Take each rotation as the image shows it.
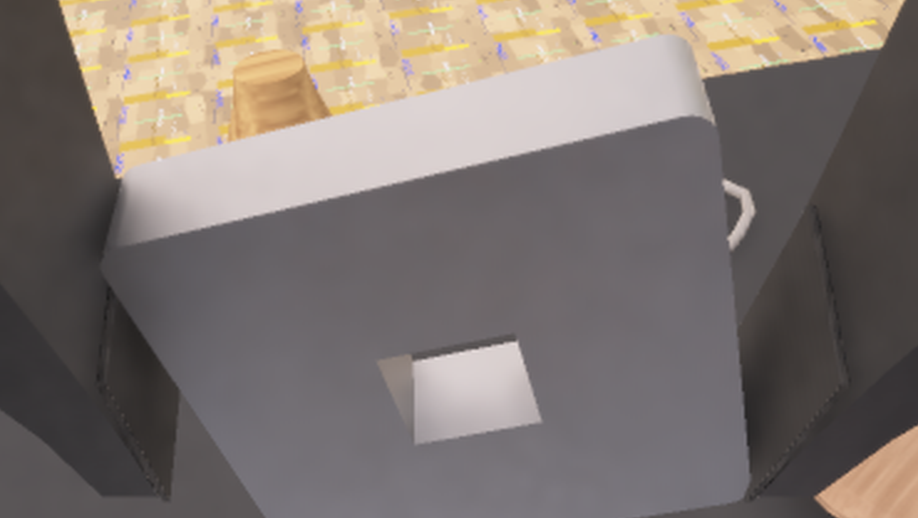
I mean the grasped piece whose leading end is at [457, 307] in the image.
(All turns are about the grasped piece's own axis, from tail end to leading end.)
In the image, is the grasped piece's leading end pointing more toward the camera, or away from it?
away

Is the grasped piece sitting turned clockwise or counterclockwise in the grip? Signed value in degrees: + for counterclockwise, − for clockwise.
16

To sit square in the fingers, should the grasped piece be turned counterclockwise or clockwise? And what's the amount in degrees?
clockwise, 16°
